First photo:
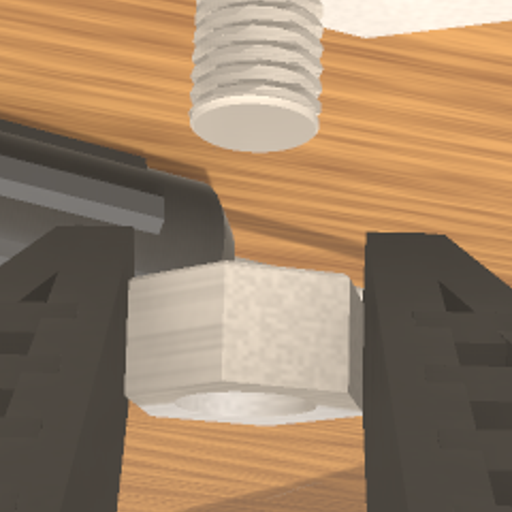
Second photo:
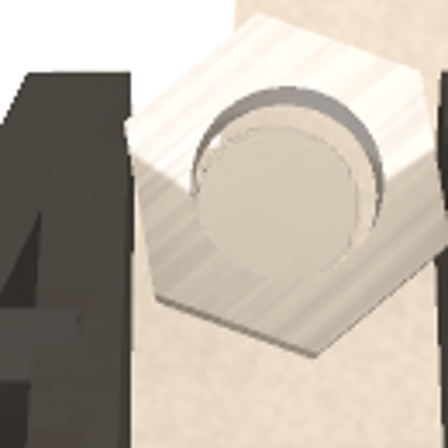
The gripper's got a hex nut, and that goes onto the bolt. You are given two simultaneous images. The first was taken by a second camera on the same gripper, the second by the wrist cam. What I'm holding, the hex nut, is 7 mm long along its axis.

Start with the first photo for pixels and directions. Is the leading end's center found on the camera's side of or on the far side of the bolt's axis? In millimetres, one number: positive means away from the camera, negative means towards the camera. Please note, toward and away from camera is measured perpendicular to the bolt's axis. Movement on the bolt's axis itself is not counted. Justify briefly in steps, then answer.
Leading end at (248, 289), bolt at (254, 128)
Gap along the axis ≈ 9.9 mm
Pushed straight on, it lands at (254, 132)
Its miss has a component of 4.2 px away from the camera
Scale that way ≈ 6.65 px/mm
Offset = 4.2 / 6.65 = 0.6 mm
So: 0.6
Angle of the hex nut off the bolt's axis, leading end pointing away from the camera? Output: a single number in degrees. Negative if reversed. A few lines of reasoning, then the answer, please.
If it were straight, the hex nut would be seen about 71° from end-on
It's seen about 77° from end-on
Its tail end leans 77 - 71 = 6° away from the camera, so its leading end points towards the camera
So: -6
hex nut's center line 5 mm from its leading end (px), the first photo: (246, 374)
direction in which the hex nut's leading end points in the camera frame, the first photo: [0.03, -0.98, 0.21]
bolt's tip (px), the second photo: (278, 208)
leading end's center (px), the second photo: (284, 196)
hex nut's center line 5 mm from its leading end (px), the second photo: (286, 186)
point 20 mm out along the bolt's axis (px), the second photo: (293, 214)
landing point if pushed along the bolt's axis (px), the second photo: (277, 194)
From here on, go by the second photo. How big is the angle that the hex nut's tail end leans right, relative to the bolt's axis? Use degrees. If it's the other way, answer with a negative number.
-1
